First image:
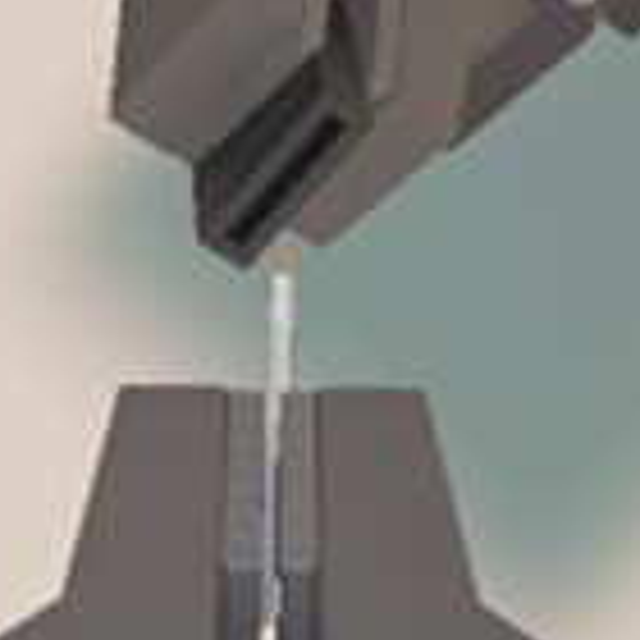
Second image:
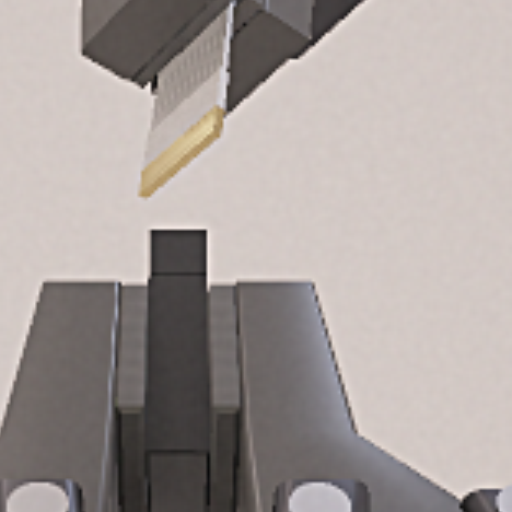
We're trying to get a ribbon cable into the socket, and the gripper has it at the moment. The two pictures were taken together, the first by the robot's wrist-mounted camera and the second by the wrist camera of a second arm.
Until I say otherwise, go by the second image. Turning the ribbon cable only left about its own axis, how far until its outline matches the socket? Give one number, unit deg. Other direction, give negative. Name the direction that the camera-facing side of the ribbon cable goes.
37
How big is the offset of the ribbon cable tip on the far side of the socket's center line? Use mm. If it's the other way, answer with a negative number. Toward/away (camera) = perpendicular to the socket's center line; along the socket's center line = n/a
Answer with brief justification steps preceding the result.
The second image: tip at [178, 165], socket at [177, 285]
The first image: tip at [283, 321], socket at [284, 184]
Let g be the gap along the axis, d the offset away from the second image's camera, and s the offset to the right in the second image
s ≈ 0.1 mm
In the second image it looks 13.2 mm out along the axis: 0.81 g - 0.58 d = 13.2
In the first image it looks 10.6 mm out along the axis: 0.52 g + 0.6 d - 0.61 s = 10.6
Solving: g = 17.9 mm, d = 2.2 mm
Answer: 2.2
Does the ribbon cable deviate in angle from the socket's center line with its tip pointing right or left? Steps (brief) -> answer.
Tip at [178, 165]
20 mm back along its center line: [194, 47]
If it were straight, that would be at [178, 39]
The difference has a component of 16.1 px right
At about 8.31 px/mm, that's 16.1 / 8.31 = 1.9 mm
Its tail end leans asin(1.9 / 20) = 5° that way, so its tip points left
Answer: Left
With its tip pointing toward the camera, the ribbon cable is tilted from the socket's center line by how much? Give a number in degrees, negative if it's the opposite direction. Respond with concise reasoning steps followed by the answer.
Tip at [178, 165]
20 mm back along its center line: [194, 47]
If it were straight, that would be at [178, 39]
The difference has a component of 7.8 px away from the camera
At about 6.05 px/mm, that's 7.8 / 6.05 = 1.3 mm
Its tail end leans asin(1.3 / 20) = 4° that way, so its tip points toward the camera
Answer: 4
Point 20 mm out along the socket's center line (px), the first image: [305, 316]
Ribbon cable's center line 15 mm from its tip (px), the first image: [275, 440]
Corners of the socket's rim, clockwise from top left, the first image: [328, 115], [347, 127], [242, 249], [223, 238]
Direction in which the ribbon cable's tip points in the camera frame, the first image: [0.06, -0.57, 0.82]
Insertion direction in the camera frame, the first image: [-0.06, -0.57, 0.82]
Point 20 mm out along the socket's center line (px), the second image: [177, 137]
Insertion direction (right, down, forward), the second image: [-0.01, 0.80, -0.60]
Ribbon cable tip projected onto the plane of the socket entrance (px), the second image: [178, 298]
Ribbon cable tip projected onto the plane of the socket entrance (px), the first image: [266, 202]
